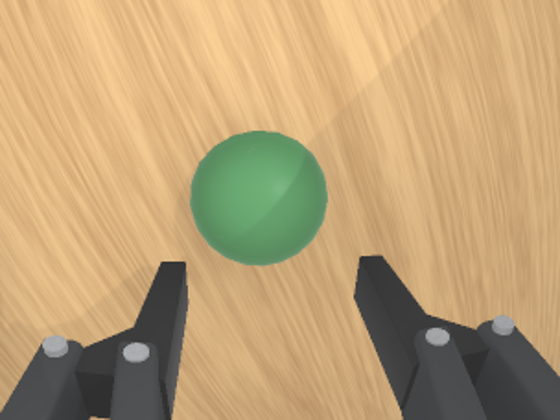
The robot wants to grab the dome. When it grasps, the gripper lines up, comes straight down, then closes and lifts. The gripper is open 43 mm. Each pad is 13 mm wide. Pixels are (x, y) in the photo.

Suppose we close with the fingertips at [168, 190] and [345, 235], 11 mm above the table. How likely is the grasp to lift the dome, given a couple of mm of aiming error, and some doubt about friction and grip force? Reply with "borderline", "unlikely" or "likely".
borderline
